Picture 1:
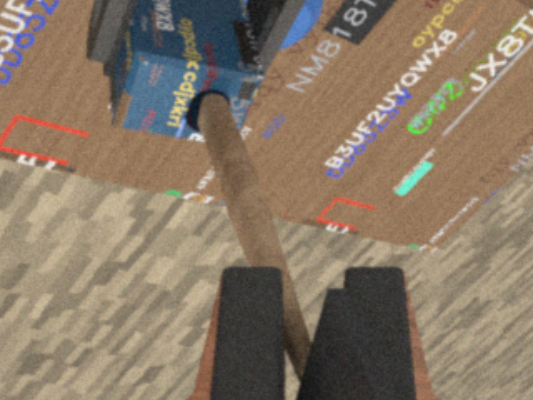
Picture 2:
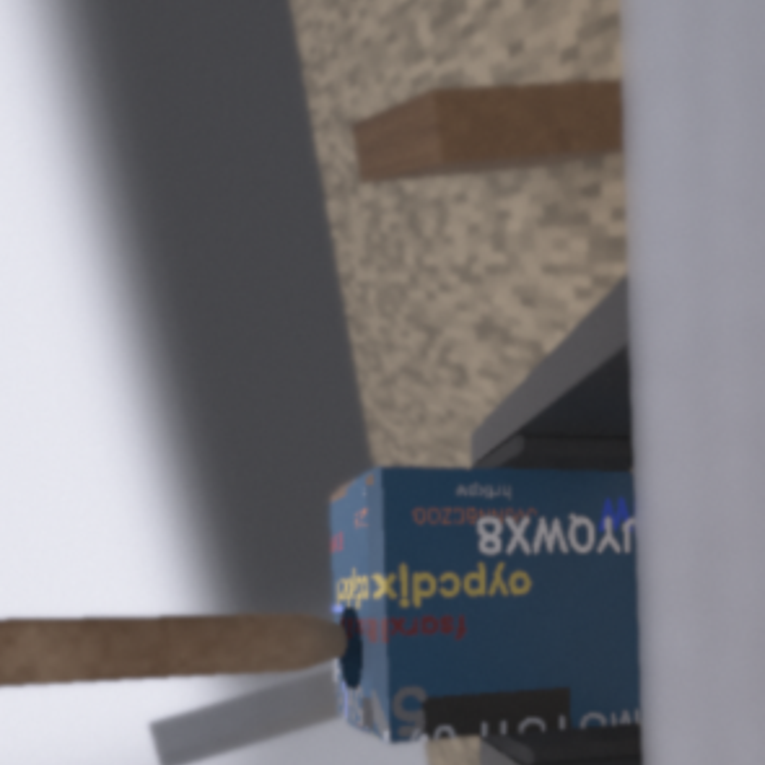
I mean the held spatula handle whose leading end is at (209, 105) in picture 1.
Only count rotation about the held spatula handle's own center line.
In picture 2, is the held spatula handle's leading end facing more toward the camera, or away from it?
away

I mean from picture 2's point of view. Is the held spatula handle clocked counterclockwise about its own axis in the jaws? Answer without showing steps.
no

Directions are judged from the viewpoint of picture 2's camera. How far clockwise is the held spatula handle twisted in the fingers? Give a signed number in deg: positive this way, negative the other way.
13.5

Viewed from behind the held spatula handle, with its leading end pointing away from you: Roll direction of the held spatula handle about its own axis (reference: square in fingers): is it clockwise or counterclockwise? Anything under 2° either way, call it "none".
clockwise
